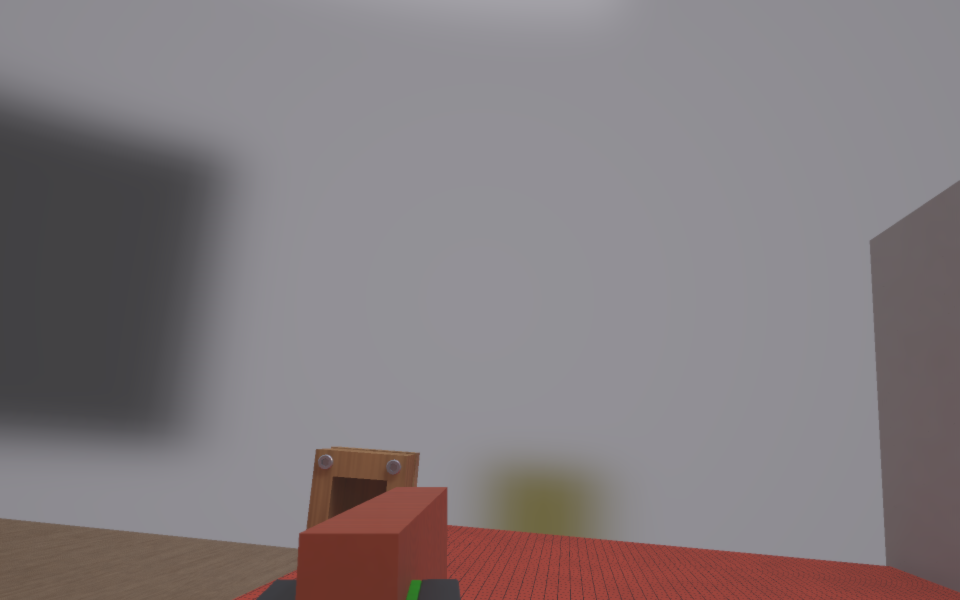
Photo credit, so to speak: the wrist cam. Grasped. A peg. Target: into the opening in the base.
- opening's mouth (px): (354,527)
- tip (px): (421,536)
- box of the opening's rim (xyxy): [321, 476, 387, 579]
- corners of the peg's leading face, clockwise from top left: (397,486), (447,486), (446,587), (394,587)
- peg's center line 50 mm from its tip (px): (403,559)
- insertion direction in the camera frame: [0.03, 0.21, 0.98]
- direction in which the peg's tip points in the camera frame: [0.03, 0.21, 0.98]
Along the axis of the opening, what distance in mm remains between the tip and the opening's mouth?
Can't tell exactly from nearly end-on: probably 14 to 47 mm. A look from the side would help.
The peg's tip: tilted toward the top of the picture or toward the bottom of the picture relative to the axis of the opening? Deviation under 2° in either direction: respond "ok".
ok
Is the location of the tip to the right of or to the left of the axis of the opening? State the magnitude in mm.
right, 34.2 mm
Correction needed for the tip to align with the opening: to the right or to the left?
left
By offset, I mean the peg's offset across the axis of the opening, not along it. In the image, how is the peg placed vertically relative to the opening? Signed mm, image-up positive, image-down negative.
+1.2 mm
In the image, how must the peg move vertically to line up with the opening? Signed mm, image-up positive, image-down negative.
-1.2 mm
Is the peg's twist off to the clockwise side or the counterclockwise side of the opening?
counterclockwise
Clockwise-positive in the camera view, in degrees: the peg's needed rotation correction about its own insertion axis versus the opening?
4°
